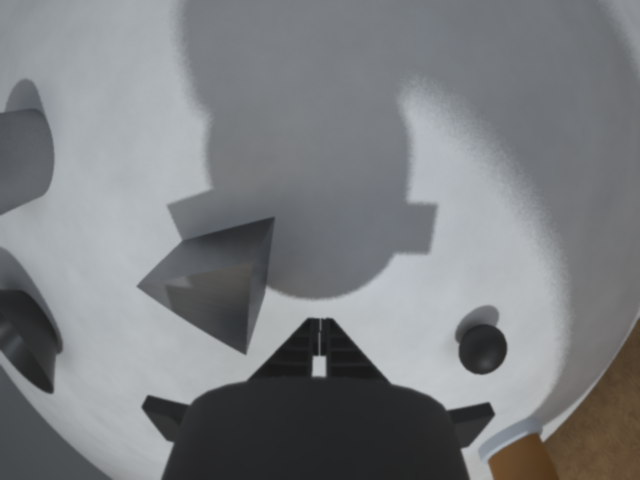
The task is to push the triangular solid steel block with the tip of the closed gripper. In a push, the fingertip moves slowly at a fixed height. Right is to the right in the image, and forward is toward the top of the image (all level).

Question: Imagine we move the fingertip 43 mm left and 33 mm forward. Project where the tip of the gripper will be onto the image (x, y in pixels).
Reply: (210, 255)

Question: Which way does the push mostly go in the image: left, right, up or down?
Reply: left

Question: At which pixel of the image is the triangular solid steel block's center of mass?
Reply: (225, 275)

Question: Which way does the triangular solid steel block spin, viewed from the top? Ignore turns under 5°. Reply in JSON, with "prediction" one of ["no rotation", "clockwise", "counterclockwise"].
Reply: {"prediction": "counterclockwise"}

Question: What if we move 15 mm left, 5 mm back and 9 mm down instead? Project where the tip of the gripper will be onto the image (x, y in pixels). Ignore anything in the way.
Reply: (289, 320)

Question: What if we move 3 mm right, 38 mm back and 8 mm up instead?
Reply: (326, 390)

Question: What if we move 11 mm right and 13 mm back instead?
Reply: (344, 346)

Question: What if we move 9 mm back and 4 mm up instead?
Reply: (320, 346)

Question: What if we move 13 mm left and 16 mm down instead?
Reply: (294, 302)
